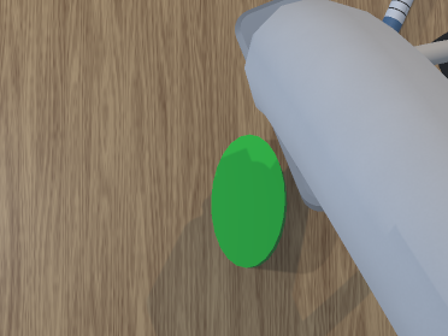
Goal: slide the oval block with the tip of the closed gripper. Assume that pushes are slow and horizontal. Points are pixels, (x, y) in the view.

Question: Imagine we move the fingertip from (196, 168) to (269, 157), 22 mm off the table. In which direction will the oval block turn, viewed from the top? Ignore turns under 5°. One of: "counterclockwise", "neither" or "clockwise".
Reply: clockwise
